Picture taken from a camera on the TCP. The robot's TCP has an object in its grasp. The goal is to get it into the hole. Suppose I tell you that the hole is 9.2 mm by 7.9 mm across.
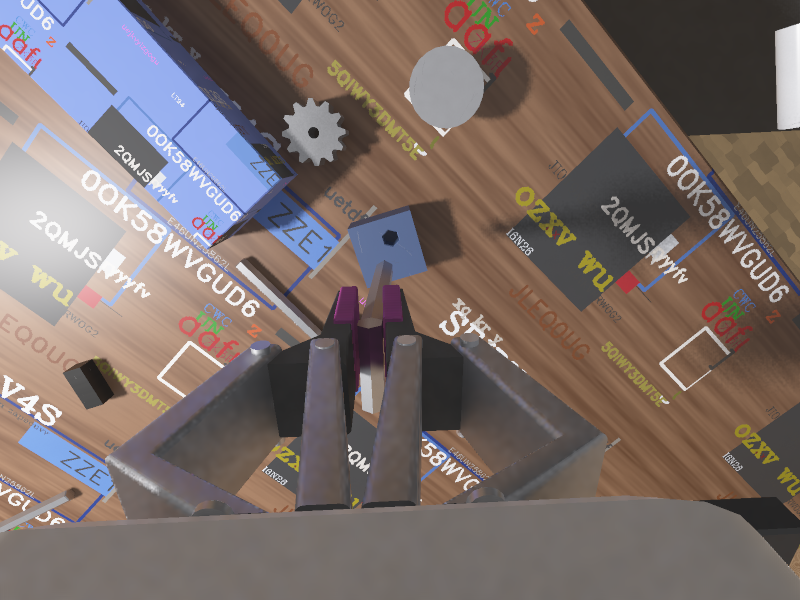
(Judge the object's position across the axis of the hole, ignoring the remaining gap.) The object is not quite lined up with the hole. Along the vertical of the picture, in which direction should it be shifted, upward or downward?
Upward

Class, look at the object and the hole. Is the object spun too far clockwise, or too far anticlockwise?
clockwise

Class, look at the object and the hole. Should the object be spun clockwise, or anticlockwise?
anticlockwise

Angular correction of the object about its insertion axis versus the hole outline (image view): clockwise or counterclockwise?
counterclockwise

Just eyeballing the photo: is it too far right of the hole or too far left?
It's too far left.

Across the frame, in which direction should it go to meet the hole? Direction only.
right

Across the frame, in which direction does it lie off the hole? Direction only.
left

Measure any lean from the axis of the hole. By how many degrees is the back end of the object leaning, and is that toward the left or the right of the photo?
3°, toward the left.

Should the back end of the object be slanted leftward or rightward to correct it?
It should be slanted rightward.
